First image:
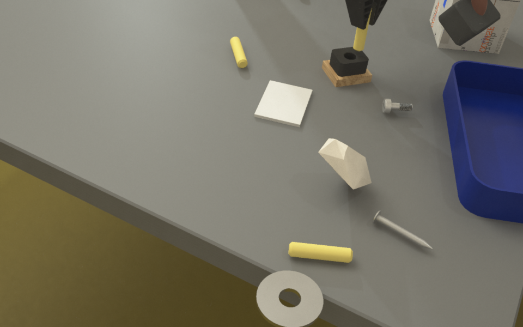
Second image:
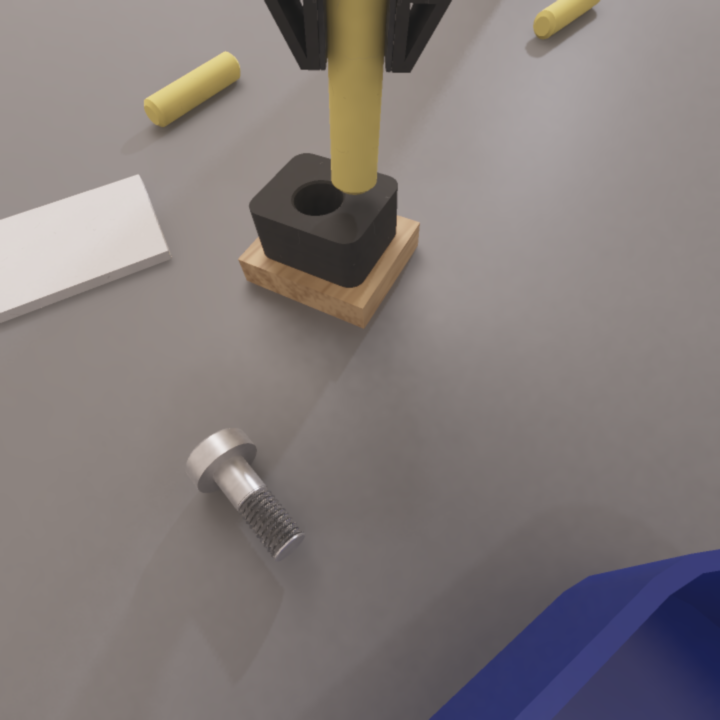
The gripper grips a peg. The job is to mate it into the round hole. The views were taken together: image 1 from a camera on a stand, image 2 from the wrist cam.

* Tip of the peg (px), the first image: (358, 49)
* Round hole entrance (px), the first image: (350, 55)
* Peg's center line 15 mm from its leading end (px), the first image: (360, 37)
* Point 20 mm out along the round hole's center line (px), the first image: (353, 39)
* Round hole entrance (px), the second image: (318, 197)
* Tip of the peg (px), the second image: (354, 185)
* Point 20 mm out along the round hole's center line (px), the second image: (306, 124)
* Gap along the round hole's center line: 4.7 mm
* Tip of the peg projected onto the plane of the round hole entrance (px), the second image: (355, 201)
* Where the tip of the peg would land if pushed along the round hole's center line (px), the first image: (357, 53)
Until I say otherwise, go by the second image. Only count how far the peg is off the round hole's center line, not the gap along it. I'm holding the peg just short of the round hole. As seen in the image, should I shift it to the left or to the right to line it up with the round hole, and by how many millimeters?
To the left, 9.8 mm
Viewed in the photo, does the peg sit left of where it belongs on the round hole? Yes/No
No
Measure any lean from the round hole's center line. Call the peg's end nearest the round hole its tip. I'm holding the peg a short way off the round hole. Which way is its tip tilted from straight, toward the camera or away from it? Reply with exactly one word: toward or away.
toward
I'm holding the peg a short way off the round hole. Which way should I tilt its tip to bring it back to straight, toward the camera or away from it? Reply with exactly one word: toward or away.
away
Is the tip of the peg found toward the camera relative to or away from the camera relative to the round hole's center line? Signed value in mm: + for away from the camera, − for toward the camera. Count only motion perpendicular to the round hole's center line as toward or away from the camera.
-3.2
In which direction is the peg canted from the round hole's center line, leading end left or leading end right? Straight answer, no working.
Left
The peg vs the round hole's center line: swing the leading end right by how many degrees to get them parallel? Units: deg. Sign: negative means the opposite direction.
+5
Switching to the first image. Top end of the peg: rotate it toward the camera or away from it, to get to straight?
Toward
